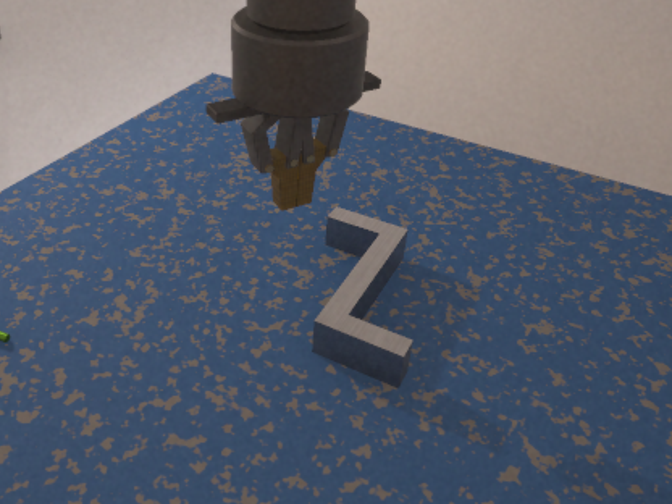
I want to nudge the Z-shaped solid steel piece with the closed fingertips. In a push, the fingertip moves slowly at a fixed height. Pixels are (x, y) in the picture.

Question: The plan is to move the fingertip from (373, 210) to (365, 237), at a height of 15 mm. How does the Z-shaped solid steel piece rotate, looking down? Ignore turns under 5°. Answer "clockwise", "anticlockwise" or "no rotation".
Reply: no rotation
